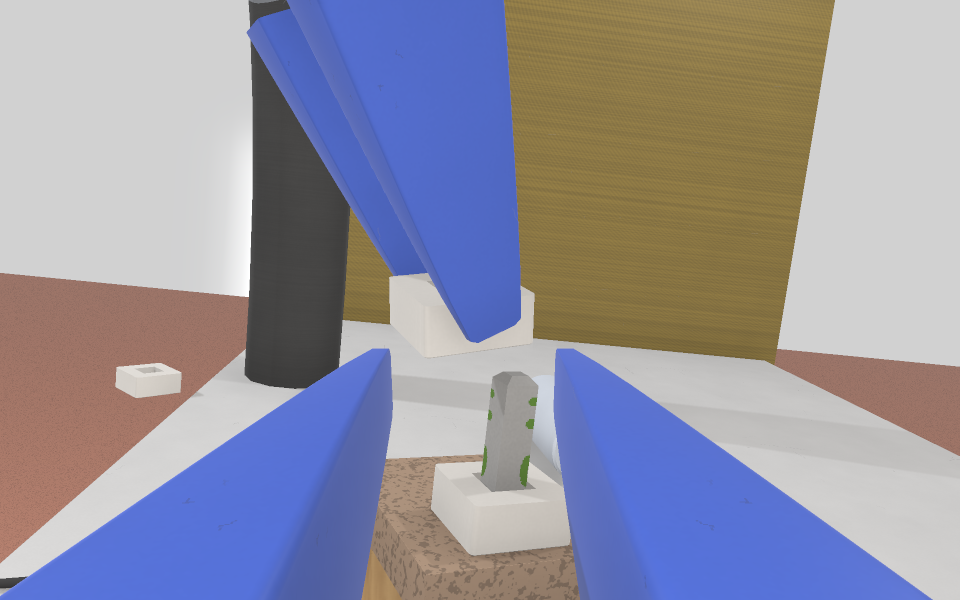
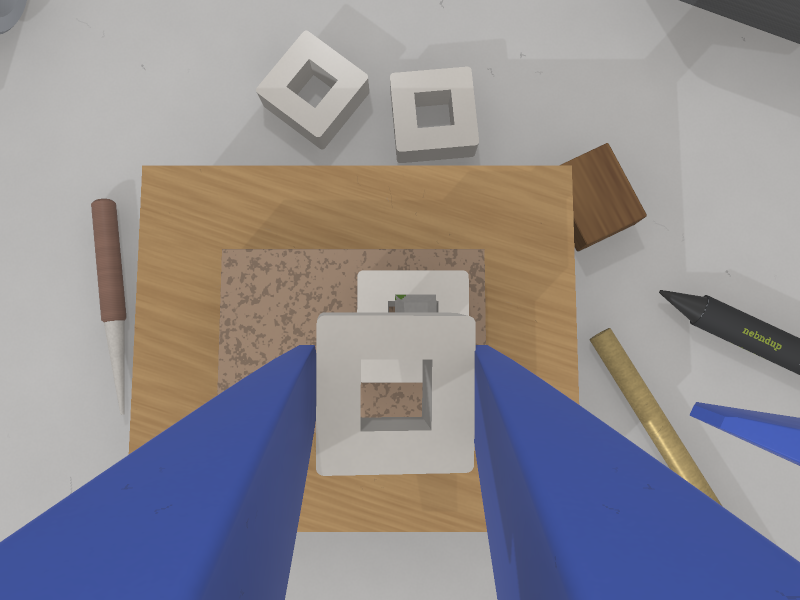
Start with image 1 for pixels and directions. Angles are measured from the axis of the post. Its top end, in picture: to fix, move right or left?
right
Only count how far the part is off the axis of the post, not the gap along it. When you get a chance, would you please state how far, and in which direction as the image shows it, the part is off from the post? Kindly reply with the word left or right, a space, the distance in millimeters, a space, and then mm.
left 16 mm
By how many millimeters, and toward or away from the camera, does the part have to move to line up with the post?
2 mm away from the camera.
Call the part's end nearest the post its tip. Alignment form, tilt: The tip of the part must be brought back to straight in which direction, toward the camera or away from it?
The tip must be brought back 9° toward the camera.
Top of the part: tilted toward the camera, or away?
Toward
